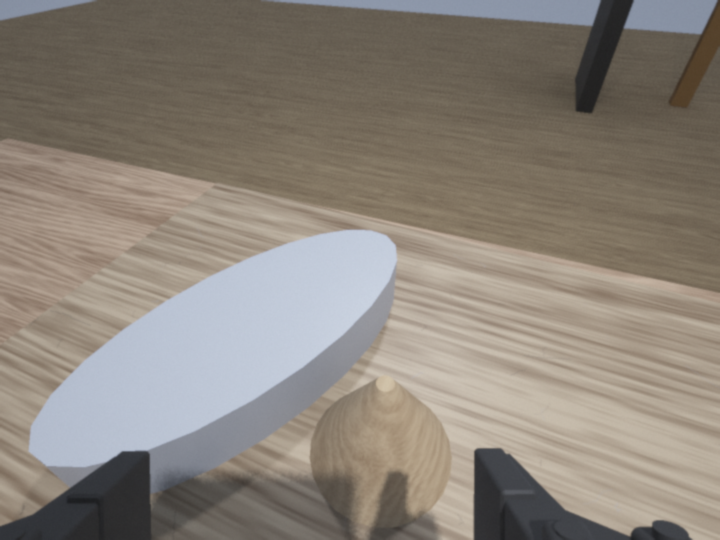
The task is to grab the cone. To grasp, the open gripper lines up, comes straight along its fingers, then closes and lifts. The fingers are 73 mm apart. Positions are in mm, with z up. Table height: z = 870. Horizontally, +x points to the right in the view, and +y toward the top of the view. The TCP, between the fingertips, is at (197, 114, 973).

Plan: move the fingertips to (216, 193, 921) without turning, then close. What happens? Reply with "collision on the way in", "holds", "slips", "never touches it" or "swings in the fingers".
slips
